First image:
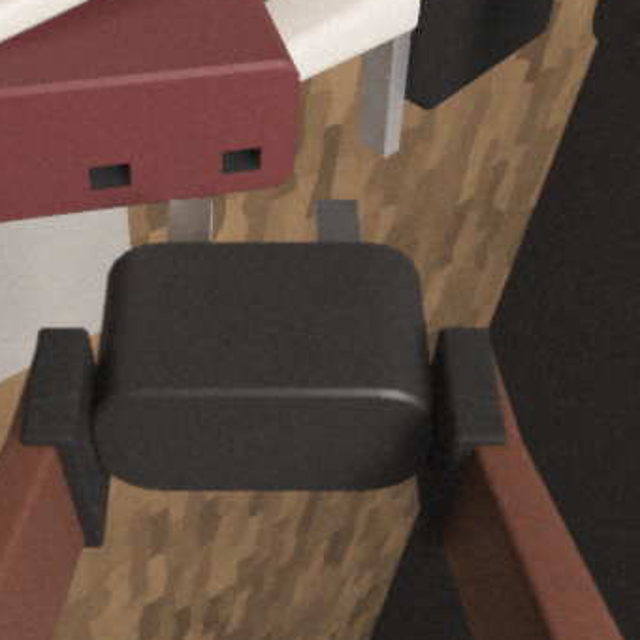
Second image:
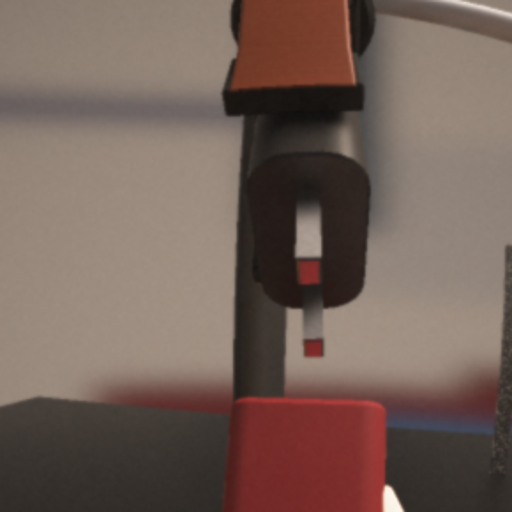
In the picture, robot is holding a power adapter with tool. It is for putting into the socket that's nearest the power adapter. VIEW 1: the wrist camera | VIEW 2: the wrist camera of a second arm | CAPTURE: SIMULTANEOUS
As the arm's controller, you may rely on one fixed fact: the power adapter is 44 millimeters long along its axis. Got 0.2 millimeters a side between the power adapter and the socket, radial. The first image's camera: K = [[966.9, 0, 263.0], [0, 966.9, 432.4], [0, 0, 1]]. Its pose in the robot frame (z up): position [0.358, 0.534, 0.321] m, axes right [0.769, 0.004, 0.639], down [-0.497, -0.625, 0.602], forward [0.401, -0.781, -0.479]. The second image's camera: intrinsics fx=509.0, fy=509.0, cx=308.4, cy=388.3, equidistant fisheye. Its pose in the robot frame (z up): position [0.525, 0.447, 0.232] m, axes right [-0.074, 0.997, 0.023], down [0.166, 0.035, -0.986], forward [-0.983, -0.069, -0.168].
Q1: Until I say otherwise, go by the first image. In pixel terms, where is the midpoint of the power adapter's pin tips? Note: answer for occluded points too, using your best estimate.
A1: [263, 207]

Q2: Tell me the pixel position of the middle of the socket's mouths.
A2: [176, 168]

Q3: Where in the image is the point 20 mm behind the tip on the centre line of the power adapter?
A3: [263, 305]

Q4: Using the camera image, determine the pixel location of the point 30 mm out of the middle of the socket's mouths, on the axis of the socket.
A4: [216, 290]

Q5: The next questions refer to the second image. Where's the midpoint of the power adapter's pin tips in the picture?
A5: [311, 315]

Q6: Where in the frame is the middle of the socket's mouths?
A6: [289, 425]

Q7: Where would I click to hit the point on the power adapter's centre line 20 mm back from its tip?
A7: [311, 238]

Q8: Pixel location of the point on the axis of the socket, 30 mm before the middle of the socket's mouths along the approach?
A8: [298, 281]

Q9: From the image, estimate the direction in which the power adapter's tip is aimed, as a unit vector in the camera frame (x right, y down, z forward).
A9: [0.00, 0.86, -0.50]

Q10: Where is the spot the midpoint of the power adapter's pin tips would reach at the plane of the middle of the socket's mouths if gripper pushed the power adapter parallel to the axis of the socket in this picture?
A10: [306, 413]

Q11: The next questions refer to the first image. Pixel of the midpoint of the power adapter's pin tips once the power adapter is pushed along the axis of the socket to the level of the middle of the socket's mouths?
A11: [236, 139]

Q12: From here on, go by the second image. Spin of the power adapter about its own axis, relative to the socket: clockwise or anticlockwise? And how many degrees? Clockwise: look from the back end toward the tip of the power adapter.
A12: 2.5° anticlockwise

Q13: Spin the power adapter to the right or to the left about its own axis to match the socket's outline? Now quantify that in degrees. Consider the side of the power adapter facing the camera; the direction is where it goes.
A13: 2.5° left

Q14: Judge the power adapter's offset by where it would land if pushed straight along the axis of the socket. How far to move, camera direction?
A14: 11 mm away from the camera.

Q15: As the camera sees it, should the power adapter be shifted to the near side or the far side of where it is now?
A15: the far side

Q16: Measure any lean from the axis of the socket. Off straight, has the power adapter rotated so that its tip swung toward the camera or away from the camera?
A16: Toward the camera

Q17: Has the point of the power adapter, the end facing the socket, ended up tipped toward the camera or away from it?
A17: Toward the camera

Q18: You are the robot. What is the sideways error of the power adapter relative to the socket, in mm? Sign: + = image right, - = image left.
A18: +3 mm

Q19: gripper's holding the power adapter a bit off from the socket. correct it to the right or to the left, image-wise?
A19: to the left

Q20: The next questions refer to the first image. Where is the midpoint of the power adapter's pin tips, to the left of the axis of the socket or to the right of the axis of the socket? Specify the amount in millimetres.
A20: 11 mm right

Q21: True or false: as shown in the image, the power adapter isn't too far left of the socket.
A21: True
